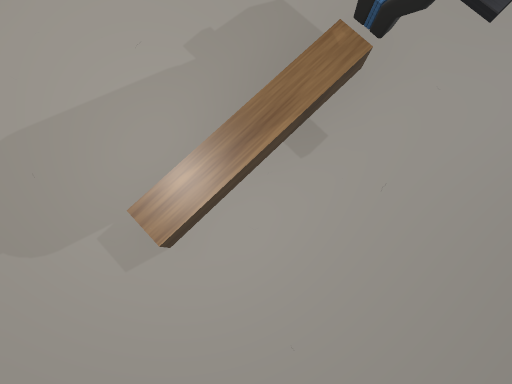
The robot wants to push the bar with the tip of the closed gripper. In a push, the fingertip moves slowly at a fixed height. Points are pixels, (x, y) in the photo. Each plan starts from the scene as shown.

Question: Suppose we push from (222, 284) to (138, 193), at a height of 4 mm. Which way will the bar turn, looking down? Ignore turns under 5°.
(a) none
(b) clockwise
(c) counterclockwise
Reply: b

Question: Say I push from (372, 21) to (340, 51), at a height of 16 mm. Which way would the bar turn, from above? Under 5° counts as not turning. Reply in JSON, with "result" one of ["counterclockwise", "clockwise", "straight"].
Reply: {"result": "straight"}

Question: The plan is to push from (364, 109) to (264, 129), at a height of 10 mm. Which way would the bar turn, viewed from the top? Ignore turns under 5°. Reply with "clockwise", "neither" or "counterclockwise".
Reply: counterclockwise
